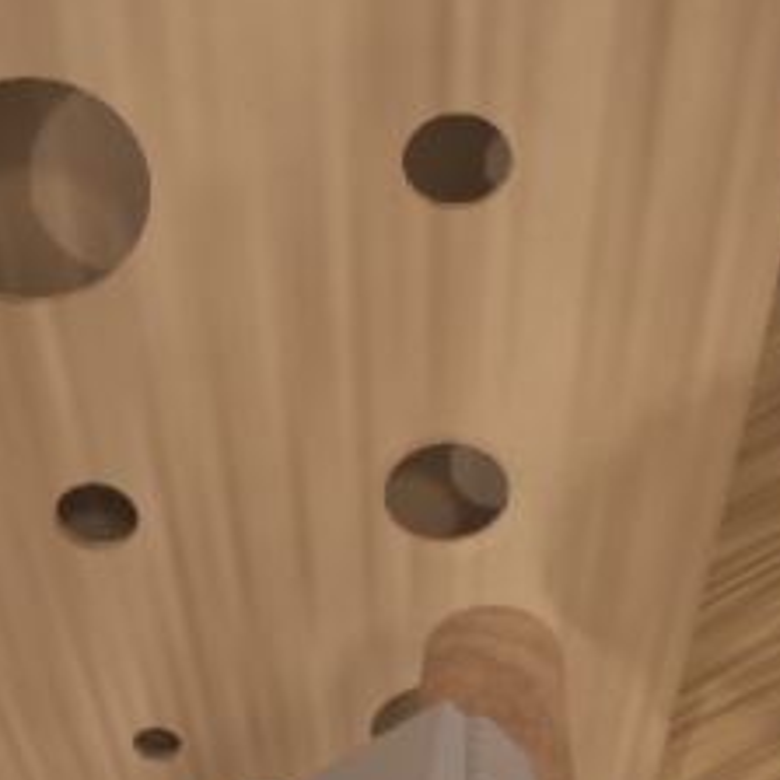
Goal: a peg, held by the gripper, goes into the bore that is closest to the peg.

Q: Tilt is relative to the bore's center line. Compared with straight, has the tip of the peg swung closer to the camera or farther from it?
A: farther

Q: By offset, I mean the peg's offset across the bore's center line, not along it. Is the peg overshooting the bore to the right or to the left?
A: right

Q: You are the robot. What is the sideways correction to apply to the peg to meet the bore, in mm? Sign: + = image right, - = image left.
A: -3.0 mm

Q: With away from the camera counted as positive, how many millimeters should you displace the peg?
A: -3.2 mm
